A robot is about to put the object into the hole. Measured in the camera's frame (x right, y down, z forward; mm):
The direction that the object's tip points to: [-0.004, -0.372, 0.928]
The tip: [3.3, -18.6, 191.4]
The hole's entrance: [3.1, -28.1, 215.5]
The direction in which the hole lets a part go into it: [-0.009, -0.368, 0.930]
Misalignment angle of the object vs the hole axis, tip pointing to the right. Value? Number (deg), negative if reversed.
0
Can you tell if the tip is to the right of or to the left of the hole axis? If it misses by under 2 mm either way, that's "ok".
ok
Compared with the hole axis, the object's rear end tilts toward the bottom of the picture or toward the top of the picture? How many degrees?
0°
